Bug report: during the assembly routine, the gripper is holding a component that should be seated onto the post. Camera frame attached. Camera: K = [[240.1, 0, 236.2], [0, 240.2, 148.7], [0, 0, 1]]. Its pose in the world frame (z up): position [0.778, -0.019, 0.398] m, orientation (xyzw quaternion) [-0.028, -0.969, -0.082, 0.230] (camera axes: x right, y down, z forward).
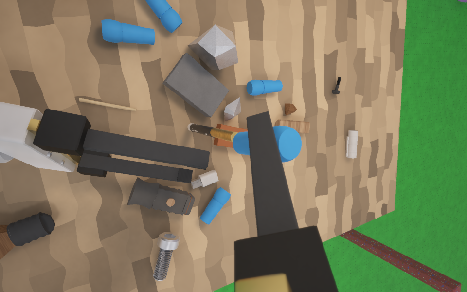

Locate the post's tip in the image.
[235, 137]
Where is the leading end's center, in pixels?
[242, 143]
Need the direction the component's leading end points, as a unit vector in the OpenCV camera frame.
[-0.51, -0.03, 0.86]
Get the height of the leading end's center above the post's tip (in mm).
27 mm
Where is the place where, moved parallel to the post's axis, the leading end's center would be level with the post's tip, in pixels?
[228, 139]
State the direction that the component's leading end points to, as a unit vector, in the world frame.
[0.08, 0.11, -0.99]
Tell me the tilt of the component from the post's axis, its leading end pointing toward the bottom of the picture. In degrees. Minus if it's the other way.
7
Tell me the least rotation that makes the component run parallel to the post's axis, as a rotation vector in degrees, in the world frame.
[-6, 4, 0]
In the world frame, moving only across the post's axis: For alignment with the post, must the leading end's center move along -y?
yes
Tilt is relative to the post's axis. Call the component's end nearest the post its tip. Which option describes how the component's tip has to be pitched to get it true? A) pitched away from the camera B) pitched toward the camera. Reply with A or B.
A
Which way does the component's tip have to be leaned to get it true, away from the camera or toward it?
Away
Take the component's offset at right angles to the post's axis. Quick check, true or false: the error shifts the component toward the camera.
True
